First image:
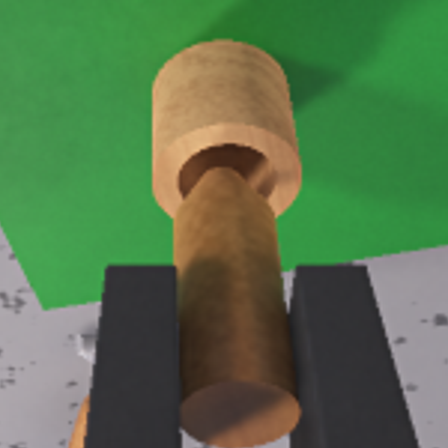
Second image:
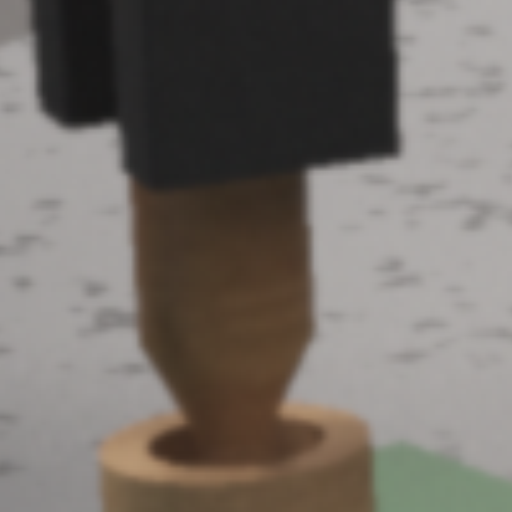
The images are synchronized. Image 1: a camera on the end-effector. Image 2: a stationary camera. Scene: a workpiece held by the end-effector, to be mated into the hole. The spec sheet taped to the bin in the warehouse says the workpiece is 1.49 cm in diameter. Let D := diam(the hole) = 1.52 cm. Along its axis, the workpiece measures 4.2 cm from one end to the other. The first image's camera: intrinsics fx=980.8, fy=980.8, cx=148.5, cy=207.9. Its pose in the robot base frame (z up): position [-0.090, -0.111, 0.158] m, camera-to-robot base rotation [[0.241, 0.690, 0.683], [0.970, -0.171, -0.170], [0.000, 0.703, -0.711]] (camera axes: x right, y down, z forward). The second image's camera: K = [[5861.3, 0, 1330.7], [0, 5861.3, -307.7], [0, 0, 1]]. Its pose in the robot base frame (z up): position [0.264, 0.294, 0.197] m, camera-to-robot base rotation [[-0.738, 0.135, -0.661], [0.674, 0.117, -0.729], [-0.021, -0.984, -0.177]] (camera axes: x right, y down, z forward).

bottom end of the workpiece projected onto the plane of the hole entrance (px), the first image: [220, 180]
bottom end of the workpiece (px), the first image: [220, 181]
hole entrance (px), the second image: [235, 441]
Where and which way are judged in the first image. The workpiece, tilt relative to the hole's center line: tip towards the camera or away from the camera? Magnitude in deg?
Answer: 0°
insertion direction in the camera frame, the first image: [0.00, -0.70, 0.71]
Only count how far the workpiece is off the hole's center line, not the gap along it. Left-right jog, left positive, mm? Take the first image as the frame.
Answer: -0.9 mm
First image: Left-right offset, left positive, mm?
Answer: 0.9 mm
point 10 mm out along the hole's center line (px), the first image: [230, 228]
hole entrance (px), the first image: [226, 181]
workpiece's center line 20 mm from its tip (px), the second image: [220, 209]
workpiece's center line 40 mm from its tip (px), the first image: [237, 402]
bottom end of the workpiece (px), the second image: [233, 436]
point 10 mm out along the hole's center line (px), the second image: [229, 327]
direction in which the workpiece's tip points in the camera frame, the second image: [0.02, 0.98, 0.18]
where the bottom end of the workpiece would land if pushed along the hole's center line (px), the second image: [233, 438]
